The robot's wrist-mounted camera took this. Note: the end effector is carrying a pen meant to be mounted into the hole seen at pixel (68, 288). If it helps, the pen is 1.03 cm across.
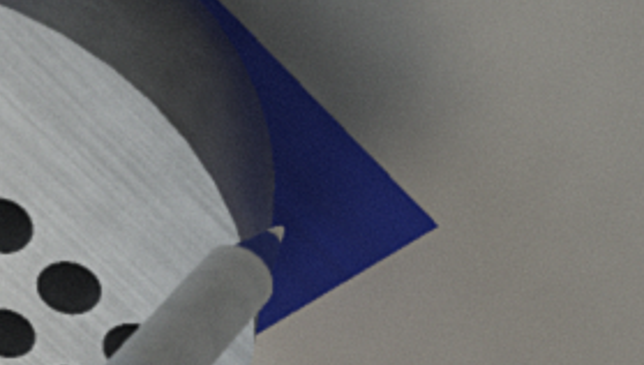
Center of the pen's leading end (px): [280, 229]
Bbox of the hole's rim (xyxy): [36, 261, 101, 314]
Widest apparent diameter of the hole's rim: 66 px
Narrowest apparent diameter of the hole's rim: 52 px
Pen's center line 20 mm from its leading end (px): [212, 304]
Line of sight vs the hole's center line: 38 deg
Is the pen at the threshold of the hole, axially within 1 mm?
No
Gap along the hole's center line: 9.0 mm
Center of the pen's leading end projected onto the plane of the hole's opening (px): [284, 195]
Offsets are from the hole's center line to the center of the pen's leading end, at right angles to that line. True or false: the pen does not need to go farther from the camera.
False
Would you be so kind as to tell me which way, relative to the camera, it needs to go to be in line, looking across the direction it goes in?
Away from the camera
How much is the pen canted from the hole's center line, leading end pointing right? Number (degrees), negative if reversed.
+21
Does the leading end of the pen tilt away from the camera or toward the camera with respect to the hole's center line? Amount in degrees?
5 deg toward
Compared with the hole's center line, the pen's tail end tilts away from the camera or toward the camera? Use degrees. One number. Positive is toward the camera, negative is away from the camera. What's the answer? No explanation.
-5
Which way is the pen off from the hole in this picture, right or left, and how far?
Right, 28.8 mm
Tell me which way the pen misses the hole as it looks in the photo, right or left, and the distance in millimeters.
Right, 28.8 millimeters
